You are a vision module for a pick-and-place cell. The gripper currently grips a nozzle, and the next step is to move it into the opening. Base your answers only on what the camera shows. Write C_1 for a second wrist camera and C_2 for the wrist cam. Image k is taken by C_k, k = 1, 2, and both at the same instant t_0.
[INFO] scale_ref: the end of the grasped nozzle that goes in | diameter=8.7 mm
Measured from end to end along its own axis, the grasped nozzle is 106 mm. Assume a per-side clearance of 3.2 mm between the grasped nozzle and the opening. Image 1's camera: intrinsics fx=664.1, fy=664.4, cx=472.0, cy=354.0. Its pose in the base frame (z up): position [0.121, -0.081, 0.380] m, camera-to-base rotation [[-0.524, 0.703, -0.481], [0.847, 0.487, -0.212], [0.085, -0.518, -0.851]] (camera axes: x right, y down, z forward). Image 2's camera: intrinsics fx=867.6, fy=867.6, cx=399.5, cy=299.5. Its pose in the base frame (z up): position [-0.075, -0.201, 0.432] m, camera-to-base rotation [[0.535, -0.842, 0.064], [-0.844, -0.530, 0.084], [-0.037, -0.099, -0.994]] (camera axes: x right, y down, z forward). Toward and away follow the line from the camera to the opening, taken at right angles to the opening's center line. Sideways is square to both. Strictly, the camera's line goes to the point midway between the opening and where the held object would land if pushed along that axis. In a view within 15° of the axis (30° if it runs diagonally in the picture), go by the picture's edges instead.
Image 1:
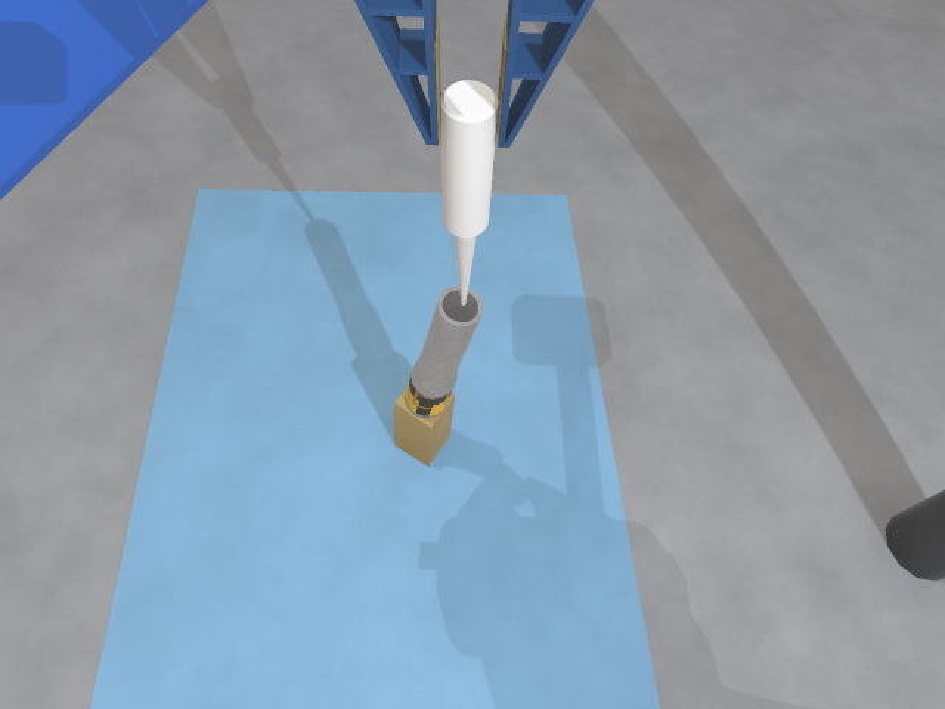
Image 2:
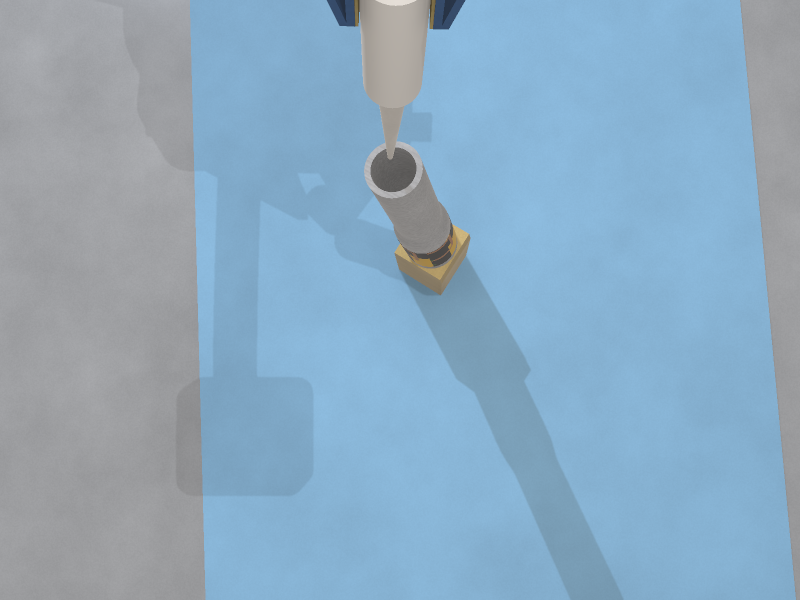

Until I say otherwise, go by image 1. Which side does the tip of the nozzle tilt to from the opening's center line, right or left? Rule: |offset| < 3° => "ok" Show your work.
Tip at (463, 303)
50 mm back along its center line: (465, 228)
If it were straight, that would be at (492, 228)
The difference has a component of 24.8 px left
At about 2.97 px/mm, that's 24.8 / 2.97 = 8.4 mm
Its rear end leans asin(8.4 / 50) = 10° that way, so its tip points right
So: right

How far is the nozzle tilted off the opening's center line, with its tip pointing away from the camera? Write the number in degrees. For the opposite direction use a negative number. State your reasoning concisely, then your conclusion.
Tip at (463, 303)
50 mm back along its center line: (465, 228)
If it were straight, that would be at (492, 228)
The difference has a component of 8.1 px toward the camera
At about 2.33 px/mm, that's 8.1 / 2.33 = 3.5 mm
Its rear end leans asin(3.5 / 50) = 4° that way, so its tip points away from the camera
So: 4

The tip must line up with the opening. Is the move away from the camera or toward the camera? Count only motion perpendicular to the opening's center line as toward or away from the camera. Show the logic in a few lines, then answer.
Image 1: tip at (463, 303), opening at (460, 305)
Image 2: tip at (390, 156), opening at (393, 169)
Let g be the gap along the axis, d the offset away from image 1's camera, and s the offset to the right in image 1
s ≈ 0.7 mm
In image 1 it looks 1.2 mm out along the axis: 0.54 g + 0.84 d = 1.2
In image 2 it looks 4.0 mm out along the axis: 0.36 g - 0.67 d + 0.65 s = 4.0
Solving: g = 5.7 mm, d = -2.2 mm
So: away
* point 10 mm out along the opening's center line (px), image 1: (465, 293)
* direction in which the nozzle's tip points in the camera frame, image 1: [-0.03, 0.44, 0.90]
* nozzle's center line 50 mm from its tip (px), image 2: (392, 89)
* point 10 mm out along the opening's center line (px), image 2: (388, 159)
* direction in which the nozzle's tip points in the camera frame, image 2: [-0.02, 0.19, 0.98]
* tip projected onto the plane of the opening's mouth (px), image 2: (393, 162)
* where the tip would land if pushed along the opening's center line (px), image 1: (460, 310)
